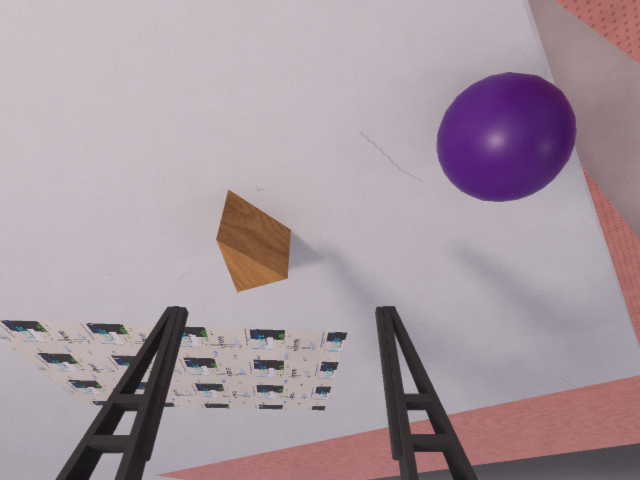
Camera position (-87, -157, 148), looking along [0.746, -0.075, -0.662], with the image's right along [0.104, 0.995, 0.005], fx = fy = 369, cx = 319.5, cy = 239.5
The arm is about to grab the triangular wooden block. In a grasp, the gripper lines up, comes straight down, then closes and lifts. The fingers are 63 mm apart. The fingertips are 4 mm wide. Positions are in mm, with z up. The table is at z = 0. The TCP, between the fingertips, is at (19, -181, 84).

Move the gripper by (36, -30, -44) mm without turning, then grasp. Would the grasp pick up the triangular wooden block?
No.

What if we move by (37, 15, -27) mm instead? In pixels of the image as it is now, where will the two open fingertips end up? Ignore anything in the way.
(264, 298) and (402, 298)

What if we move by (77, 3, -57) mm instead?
(263, 292) and (370, 292)

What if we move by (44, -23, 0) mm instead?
(173, 365) and (320, 364)

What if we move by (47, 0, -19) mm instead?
(234, 325) and (370, 325)

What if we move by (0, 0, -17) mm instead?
(198, 269) and (370, 269)

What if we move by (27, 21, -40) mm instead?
(274, 260) and (411, 260)

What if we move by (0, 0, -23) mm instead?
(201, 256) and (369, 256)

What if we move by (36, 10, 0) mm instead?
(244, 353) and (399, 353)
